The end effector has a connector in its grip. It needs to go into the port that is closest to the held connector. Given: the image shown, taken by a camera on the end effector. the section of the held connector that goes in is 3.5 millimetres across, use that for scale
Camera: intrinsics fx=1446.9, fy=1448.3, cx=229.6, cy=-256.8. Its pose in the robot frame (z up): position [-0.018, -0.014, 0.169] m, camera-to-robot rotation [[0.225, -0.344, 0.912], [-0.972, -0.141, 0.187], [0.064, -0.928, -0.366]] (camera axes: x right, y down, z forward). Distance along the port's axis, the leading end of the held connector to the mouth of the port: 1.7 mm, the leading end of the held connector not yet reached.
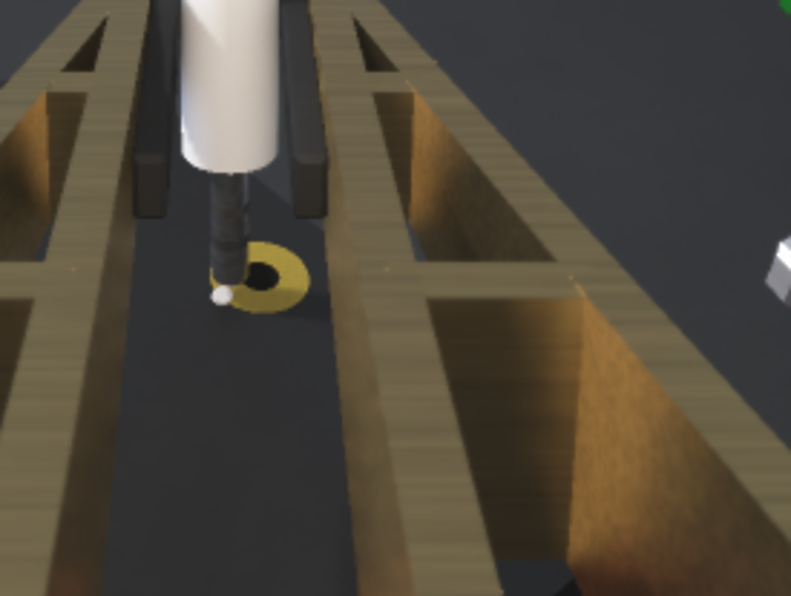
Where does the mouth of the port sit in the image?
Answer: (259, 276)
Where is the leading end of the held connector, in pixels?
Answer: (230, 279)
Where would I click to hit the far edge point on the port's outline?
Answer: (260, 262)
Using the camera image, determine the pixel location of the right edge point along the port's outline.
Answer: (279, 278)
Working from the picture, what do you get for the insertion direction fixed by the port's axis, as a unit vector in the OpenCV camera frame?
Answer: [-0.06, 0.93, 0.37]
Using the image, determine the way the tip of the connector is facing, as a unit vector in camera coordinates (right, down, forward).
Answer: [0.00, 0.97, 0.23]
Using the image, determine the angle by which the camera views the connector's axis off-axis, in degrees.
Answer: 56 degrees
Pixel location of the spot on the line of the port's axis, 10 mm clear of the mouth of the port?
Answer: (266, 194)
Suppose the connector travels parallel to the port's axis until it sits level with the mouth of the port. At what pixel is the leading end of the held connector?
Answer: (229, 293)
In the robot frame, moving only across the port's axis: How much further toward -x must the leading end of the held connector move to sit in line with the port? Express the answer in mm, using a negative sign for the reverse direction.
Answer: -3.2
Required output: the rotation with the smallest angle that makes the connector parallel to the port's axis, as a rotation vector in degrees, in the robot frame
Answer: [5, -7, 0]
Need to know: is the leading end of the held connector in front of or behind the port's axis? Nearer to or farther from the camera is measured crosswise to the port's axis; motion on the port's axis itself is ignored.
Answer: In front
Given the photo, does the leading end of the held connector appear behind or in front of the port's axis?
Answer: In front
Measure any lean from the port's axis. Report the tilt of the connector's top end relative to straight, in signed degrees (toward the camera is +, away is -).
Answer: -8°
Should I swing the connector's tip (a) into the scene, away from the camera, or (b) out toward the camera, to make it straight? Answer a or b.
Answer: a
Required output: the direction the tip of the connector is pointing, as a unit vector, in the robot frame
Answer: [-0.12, -0.09, -0.99]
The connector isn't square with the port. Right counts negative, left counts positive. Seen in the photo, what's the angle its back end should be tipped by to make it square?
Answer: -4°
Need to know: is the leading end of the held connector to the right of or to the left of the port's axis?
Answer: Left
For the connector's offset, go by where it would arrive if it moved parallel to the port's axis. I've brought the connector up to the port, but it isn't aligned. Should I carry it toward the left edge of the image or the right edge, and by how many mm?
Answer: The right edge, 2.8 mm
